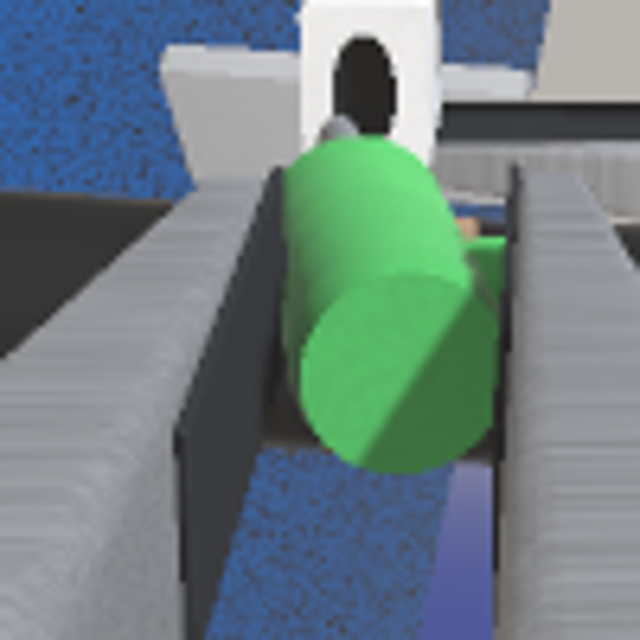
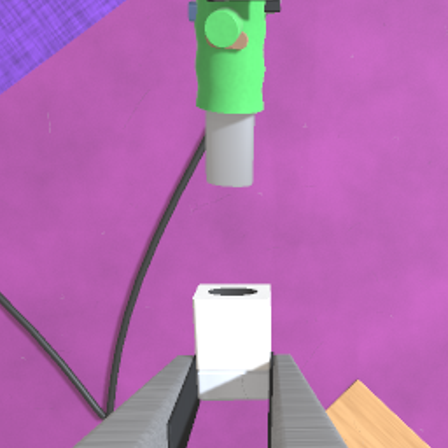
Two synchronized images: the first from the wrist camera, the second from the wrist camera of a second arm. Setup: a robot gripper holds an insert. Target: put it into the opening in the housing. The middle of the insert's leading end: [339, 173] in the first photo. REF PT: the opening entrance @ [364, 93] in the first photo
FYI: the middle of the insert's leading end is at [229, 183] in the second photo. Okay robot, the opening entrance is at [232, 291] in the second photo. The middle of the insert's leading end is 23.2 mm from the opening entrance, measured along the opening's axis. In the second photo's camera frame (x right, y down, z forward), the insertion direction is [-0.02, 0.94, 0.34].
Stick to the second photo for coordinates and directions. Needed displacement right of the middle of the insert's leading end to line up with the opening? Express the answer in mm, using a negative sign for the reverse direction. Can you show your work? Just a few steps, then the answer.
Tip at [229, 183], opening at [232, 291]
Gap along the axis ≈ 23.2 mm
Pushed straight in, it lands at [233, 291]
Its miss has a component of 0.1 px right
Scale that way ≈ 4.67 px/mm
Offset = 0.1 / 4.67 = 0.0 mm
Answer: 0.0
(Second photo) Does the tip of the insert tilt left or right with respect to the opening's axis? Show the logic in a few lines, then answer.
Tip at [229, 183]
30 mm back along its center line: [230, 20]
If it were straight, that would be at [224, 20]
The difference has a component of 6.2 px right
At about 5.54 px/mm, that's 6.2 / 5.54 = 1.1 mm
Its tail end leans asin(1.1 / 30) = 2° that way, so its tip points left
Answer: left
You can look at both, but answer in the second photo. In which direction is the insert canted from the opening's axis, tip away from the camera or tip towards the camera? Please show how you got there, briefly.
If it were straight, the insert would be seen about 82° from end-on
It's seen about 72° from end-on
Its tail end leans 82 - 72 = 10° towards the camera, so its tip points away from the camera
Answer: away
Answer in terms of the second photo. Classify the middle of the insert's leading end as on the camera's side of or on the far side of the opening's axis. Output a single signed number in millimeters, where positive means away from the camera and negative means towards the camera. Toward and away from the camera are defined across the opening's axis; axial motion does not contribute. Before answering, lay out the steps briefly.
The second photo: tip at [229, 183], opening at [232, 291]
The first photo: tip at [339, 173], opening at [364, 93]
Let g be the gap along the axis, d the offset away from the second photo's camera, and s the offset to the right in the second photo
s ≈ 0.0 mm
In the second photo it looks 22.0 mm out along the axis: 0.95 g + 0.31 d = 22.0
In the first photo it looks 0.1 mm across the axis (right is positive): -0.91 d - 0.41 s = 0.1
Solving: g = 23.2 mm, d = -0.1 mm
Answer: -0.1
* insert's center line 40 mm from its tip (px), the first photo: [393, 337]
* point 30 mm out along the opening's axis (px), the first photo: [329, 202]
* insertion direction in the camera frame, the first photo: [-0.06, -0.22, 0.97]
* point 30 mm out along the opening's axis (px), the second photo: [228, 148]
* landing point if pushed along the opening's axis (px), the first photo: [365, 93]
